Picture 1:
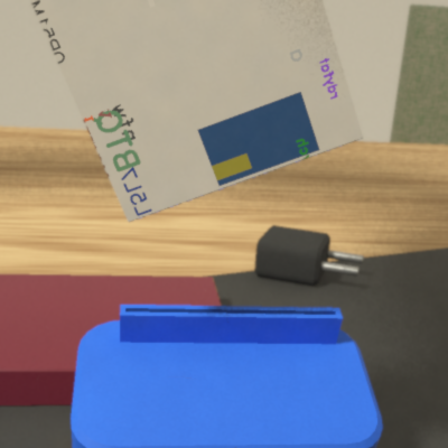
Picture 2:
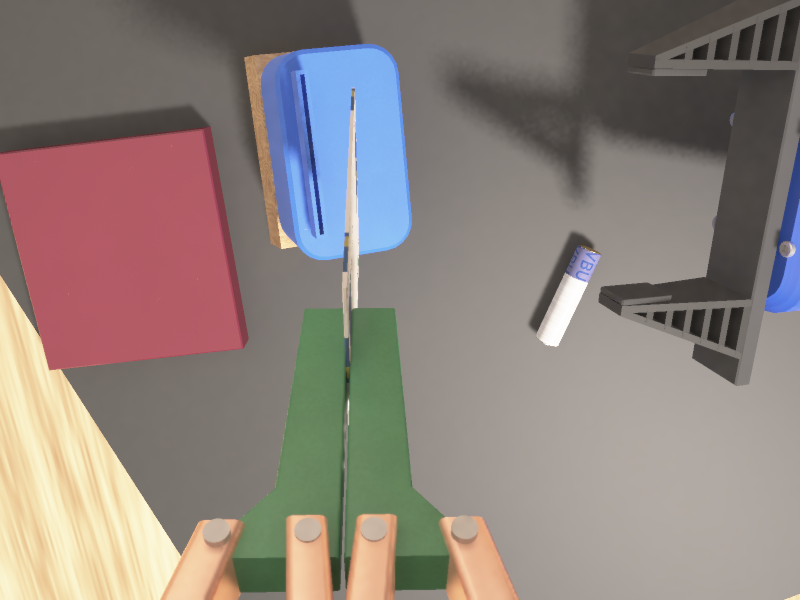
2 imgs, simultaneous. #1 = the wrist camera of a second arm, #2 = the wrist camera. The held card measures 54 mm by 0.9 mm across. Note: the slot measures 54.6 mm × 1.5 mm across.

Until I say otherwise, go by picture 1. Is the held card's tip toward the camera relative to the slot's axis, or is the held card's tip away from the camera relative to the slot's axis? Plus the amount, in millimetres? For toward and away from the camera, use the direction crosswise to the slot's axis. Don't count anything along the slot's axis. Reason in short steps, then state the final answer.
Tip at (243, 180), slot at (232, 311)
Gap along the axis ≈ 41.6 mm
Pushed straight in, it lands at (225, 322)
Its miss has a component of 12.3 px toward the camera
Scale that way ≈ 2.6 px/mm
Offset = 12.3 / 2.6 = 4.7 mm
So: Toward, 4.7 mm

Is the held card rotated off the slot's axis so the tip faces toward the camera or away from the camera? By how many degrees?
Toward, 14 degrees

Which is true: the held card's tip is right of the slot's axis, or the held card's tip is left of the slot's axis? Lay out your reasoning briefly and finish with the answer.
Tip at (243, 180), slot at (232, 311)
Gap along the axis ≈ 41.6 mm
Pushed straight in, it lands at (225, 322)
Its miss has a component of 5.5 px left
Scale that way ≈ 3.93 px/mm
Offset = 5.5 / 3.93 = 1.4 mm
So: Left

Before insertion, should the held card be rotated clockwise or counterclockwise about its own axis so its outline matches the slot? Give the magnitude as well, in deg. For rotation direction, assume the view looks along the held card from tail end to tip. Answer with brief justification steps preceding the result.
Across its tip, its midline runs from (134, 220) to (356, 140)
Matched to the slot, that would run from (134, 221) to (355, 139)
So it's rolled about 2° clockwise
So: Counterclockwise, 2 degrees

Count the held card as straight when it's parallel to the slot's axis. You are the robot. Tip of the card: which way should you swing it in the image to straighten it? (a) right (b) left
b
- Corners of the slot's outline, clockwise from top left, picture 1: (129, 307), (332, 311), (333, 314), (128, 311)
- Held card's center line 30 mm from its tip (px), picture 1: (193, 45)
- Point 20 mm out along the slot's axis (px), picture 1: (241, 249)
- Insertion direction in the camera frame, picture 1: [-0.10, 0.78, 0.62]
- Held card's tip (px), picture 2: (355, 172)
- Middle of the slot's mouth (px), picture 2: (312, 156)
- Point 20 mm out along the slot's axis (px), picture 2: (324, 161)
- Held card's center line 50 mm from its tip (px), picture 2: (352, 278)
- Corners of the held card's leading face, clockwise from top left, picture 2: (351, 91), (355, 91), (358, 242), (356, 242)
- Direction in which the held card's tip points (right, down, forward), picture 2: [-0.02, -0.65, 0.76]
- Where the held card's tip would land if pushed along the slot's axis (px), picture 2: (325, 161)
